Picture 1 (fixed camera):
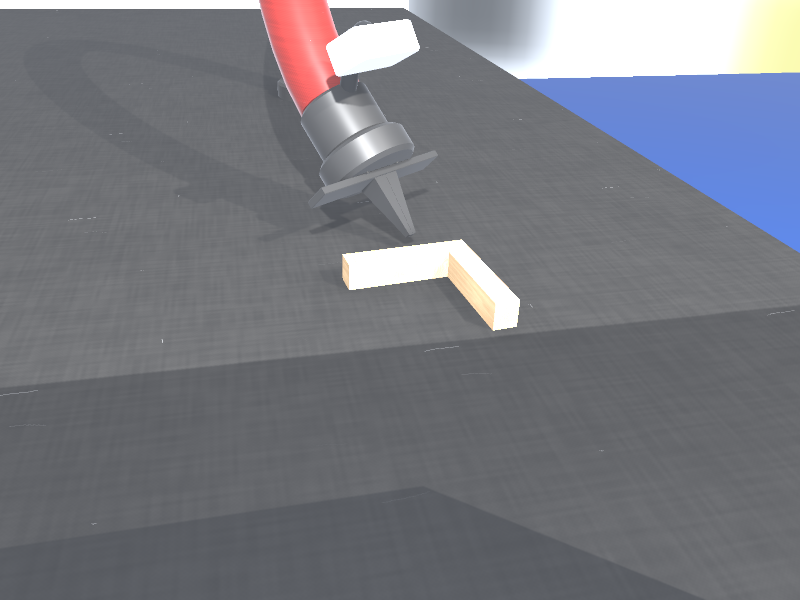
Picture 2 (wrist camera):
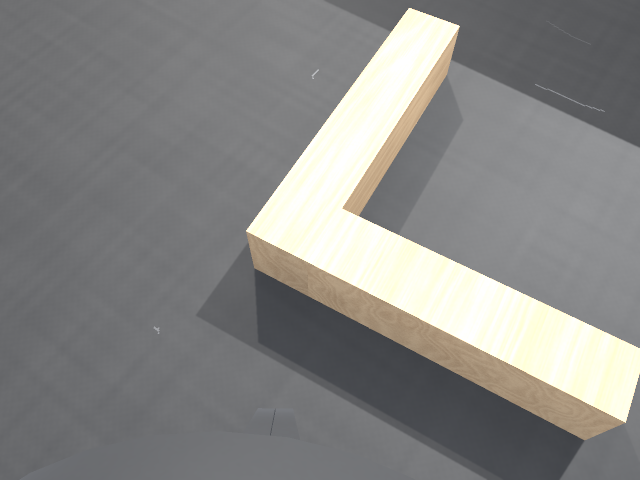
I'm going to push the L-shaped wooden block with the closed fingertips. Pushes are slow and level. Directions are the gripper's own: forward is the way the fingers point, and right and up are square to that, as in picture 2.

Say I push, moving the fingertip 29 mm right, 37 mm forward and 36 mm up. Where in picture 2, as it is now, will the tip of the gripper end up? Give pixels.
[392, 223]

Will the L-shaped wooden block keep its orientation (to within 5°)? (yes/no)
yes
